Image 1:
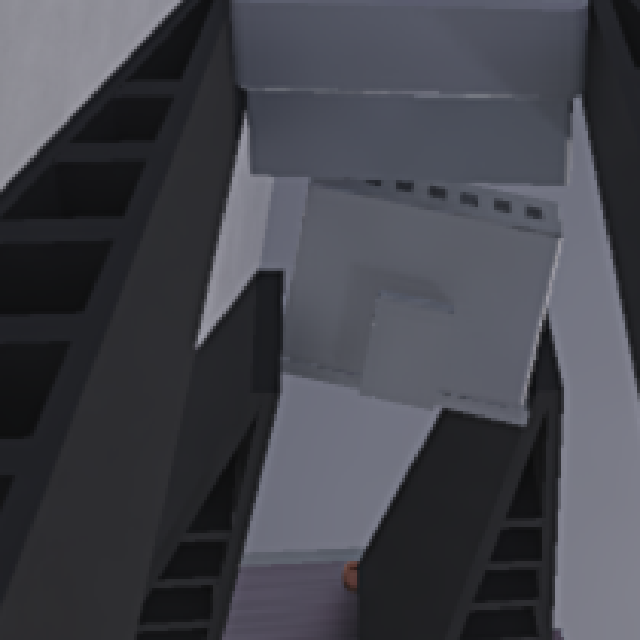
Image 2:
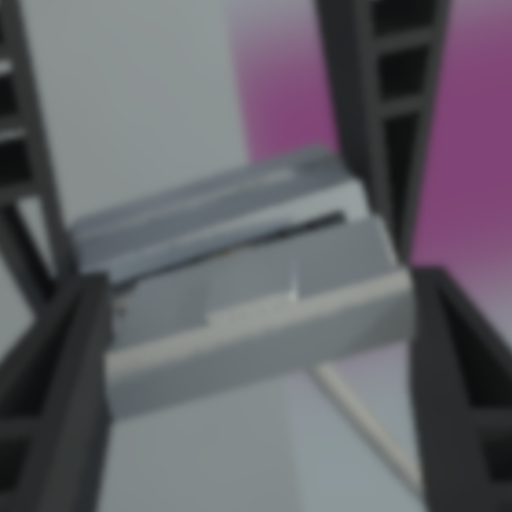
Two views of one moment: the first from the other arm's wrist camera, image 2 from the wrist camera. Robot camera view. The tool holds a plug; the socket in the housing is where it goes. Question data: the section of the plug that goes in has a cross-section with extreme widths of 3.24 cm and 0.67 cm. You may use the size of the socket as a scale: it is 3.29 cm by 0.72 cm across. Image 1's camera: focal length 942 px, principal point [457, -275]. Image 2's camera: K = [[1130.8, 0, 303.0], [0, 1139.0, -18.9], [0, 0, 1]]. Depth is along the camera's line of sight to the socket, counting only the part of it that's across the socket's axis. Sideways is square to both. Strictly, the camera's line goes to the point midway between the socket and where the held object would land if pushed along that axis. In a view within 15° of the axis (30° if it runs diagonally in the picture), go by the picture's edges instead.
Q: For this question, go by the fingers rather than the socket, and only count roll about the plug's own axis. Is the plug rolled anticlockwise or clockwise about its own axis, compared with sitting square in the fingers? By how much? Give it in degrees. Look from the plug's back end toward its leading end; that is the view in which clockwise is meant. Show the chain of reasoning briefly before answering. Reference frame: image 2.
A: Across its leading end, its midline runs from [143, 306] to [385, 237]
Square in the fingers, that would run from [138, 274] to [390, 269]
So it's rolled about 15° anticlockwise
Answer: anticlockwise, 15 degrees

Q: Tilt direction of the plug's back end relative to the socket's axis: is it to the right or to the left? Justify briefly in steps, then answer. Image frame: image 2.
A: Leading end at [264, 271]
20 mm back along its center line: [261, 324]
If it were straight, that would be at [295, 320]
The difference has a component of 31.4 px to the left
At about 9.15 px/mm, that's 31.4 / 9.15 = 3.4 mm
Its back end leans asin(3.4 / 20) = 10° that way, so its leading end points to the right
Answer: left

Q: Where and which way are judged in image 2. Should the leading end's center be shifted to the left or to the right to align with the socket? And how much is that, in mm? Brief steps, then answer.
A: Leading end at [264, 271], socket at [235, 271]
Gap along the axis ≈ 5.9 mm
Pushed straight in, it lands at [256, 260]
Its miss has a component of 24.2 px to the right
Scale that way ≈ 7.61 px/mm
Offset = 24.2 / 7.61 = 3.2 mm
Answer: left, 3.2 mm

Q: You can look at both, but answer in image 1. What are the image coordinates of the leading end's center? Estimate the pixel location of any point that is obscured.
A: [437, 192]

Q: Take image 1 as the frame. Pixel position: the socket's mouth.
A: [413, 146]

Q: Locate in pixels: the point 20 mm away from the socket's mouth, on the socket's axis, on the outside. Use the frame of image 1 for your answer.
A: [413, 285]

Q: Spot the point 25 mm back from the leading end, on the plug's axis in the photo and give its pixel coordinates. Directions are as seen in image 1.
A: [401, 362]

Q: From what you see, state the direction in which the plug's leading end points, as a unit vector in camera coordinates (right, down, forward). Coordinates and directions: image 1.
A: [0.19, -0.97, -0.15]

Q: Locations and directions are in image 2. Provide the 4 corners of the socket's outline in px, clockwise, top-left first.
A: [107, 285], [344, 207], [357, 258], [122, 337]

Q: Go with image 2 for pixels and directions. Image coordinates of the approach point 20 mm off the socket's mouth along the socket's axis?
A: [260, 317]

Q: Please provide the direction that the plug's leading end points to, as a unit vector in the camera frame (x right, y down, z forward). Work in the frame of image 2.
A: [-0.02, -0.04, 1.00]

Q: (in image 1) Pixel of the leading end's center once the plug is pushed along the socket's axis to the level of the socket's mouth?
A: [437, 150]

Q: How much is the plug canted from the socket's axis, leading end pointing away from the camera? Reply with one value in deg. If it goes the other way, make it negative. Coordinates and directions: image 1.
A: 1
